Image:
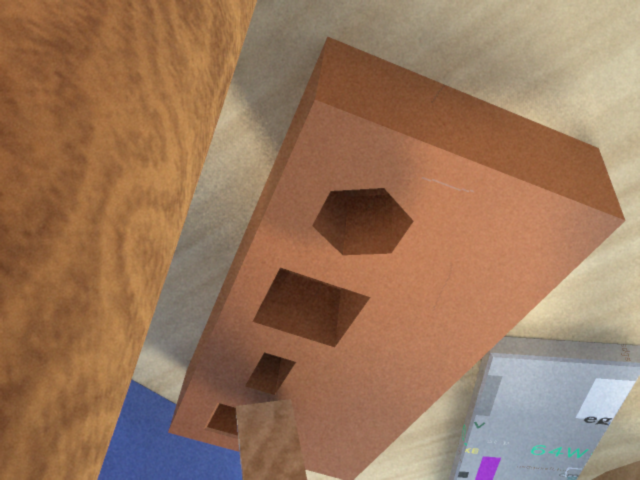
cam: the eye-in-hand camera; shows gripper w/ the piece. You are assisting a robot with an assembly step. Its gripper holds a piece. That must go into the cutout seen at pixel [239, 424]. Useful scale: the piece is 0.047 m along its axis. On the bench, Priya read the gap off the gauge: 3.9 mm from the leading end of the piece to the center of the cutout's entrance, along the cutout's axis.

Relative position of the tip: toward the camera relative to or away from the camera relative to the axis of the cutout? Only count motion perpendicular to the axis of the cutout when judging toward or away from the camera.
toward
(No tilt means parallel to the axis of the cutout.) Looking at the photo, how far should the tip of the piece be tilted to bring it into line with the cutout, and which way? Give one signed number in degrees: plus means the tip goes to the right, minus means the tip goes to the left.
14°
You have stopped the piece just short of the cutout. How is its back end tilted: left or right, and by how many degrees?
Right, 14°
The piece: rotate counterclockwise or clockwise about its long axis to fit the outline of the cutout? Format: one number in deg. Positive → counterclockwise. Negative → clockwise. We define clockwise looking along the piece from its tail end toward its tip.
-19
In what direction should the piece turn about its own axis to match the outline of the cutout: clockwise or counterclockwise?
clockwise
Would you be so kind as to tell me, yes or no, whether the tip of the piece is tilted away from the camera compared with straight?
Yes
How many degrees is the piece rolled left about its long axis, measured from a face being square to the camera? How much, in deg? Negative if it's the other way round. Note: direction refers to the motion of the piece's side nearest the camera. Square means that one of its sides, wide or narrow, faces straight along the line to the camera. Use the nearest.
-4
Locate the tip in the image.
[264, 421]
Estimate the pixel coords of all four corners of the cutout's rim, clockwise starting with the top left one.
[219, 404], [273, 419], [257, 443], [206, 429]
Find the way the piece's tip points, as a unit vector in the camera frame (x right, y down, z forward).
[-0.19, -0.53, 0.83]
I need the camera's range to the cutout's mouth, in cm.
13.8 cm
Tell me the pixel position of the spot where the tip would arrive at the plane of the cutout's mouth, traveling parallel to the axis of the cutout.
[267, 404]
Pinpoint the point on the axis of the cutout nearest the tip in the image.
[235, 441]
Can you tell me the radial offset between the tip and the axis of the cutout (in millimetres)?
11.5 mm
